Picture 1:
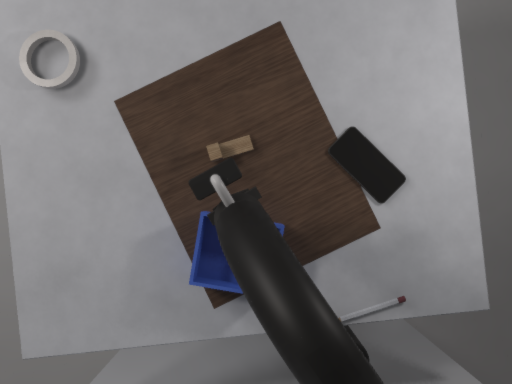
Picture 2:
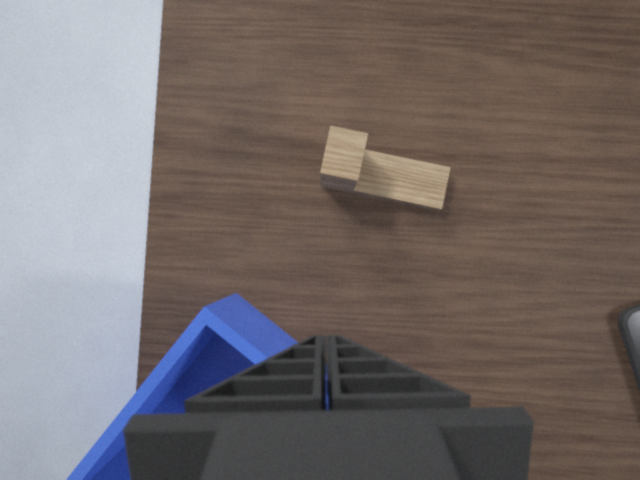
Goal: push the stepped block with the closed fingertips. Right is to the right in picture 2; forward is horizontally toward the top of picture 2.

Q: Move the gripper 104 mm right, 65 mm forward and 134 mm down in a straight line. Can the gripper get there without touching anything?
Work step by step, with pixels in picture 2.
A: Path of the gripper's tip: (325, 351) to (489, 201)
Height above the table: 145 mm to 11 mm
Nothing is in the way.
Answer: Yes
